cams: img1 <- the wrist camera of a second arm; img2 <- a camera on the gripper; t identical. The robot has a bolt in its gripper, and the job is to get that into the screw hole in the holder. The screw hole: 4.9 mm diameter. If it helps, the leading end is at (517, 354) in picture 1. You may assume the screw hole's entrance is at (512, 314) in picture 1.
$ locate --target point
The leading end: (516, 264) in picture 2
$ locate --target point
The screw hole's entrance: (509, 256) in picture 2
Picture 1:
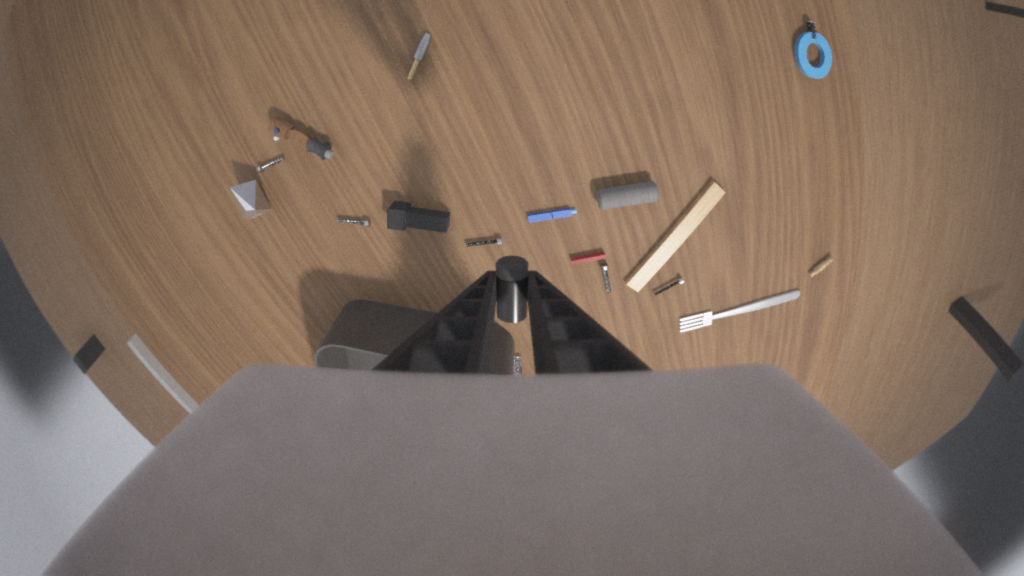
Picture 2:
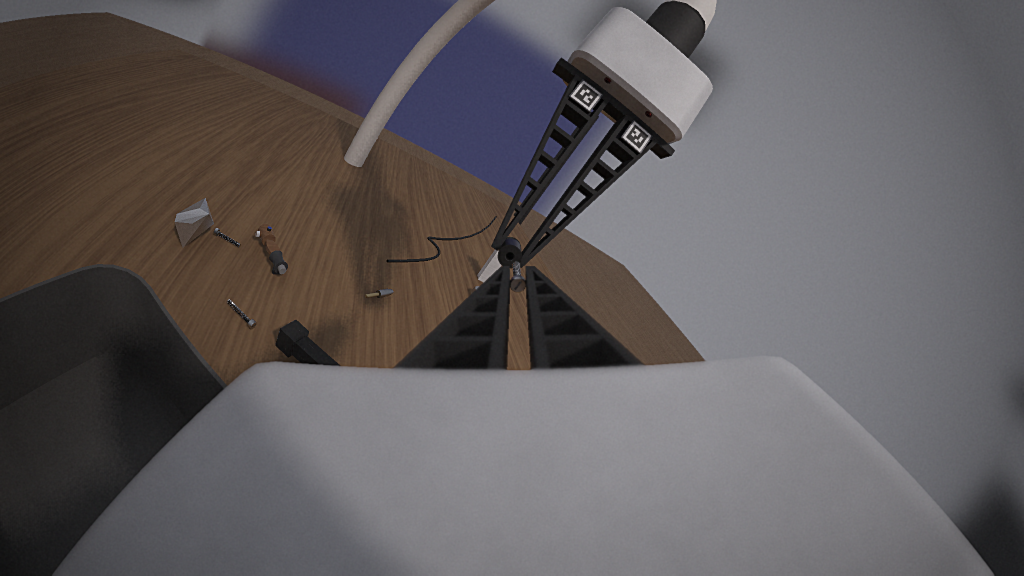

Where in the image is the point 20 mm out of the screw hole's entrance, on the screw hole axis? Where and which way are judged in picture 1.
(512, 347)

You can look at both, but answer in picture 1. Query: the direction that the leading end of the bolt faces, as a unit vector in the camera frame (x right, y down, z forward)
[-0.05, -0.87, -0.49]

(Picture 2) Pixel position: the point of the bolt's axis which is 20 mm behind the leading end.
(517, 276)

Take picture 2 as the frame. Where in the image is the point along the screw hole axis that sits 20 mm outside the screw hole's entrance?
(509, 264)

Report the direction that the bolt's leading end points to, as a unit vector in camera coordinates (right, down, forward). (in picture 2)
[-0.02, -0.35, 0.93]

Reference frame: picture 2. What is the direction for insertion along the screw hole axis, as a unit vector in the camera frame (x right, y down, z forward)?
[0.00, -0.30, 0.95]

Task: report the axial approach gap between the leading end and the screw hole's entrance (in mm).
22

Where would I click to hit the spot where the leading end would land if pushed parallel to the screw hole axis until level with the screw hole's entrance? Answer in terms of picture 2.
(515, 255)

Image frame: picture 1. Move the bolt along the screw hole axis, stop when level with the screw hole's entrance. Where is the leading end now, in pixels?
(517, 317)

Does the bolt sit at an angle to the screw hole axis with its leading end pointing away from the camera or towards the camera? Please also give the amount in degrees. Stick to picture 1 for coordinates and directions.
2.0 degrees towards

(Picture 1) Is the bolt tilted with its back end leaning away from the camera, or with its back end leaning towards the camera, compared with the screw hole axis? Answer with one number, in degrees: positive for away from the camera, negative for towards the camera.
2.0

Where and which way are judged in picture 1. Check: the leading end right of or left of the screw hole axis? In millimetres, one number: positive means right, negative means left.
3

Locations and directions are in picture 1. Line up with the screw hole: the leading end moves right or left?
left

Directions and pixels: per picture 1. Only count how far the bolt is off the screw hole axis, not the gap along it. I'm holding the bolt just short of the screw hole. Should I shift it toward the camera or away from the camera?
I should shift it away from the camera.

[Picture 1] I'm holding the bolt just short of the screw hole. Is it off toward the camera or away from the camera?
It's off toward the camera.
